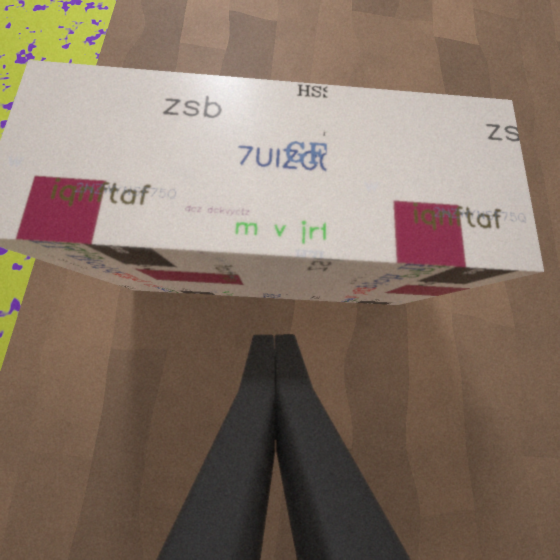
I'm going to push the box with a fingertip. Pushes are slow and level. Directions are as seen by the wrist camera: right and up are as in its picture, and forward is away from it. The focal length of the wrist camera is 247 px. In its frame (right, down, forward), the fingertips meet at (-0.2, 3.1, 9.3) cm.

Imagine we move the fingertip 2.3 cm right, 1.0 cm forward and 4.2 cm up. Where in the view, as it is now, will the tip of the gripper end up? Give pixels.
(329, 254)

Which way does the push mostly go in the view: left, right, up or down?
up

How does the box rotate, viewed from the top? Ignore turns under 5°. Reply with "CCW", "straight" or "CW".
CCW
